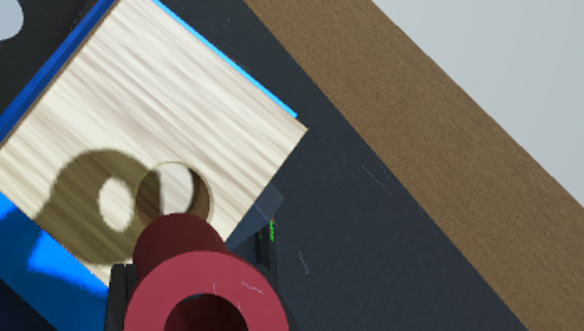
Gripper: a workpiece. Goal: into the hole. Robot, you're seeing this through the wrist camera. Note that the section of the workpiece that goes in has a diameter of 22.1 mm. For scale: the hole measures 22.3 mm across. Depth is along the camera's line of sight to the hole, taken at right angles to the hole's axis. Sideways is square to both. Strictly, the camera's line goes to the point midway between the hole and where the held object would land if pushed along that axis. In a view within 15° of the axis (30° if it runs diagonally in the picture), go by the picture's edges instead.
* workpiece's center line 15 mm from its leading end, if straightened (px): (194, 302)
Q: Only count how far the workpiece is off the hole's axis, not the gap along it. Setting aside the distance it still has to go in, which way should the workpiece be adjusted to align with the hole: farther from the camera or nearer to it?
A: Farther
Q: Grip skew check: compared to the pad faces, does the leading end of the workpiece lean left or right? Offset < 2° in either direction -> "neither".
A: neither
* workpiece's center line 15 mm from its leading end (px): (193, 302)
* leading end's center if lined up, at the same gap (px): (204, 273)
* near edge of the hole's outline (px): (158, 167)
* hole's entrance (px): (173, 203)
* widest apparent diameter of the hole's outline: 79 px
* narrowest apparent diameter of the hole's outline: 74 px
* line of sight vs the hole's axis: 22°
